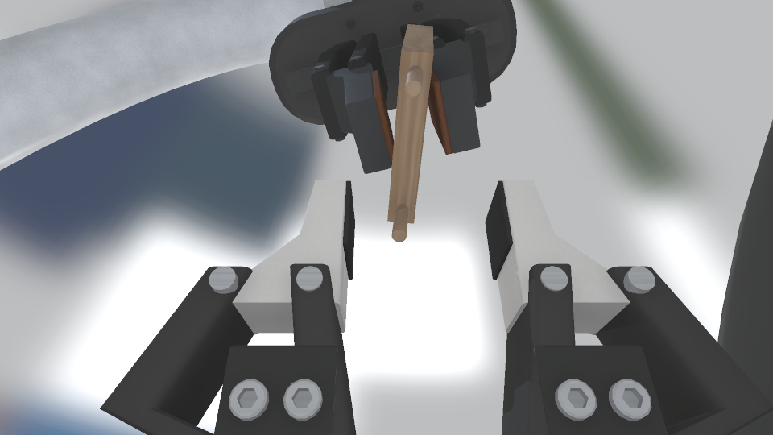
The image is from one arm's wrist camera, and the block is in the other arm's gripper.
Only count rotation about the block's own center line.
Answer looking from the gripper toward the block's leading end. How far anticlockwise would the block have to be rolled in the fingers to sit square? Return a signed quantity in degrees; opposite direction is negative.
-17
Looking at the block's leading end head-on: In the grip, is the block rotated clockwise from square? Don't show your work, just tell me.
Yes
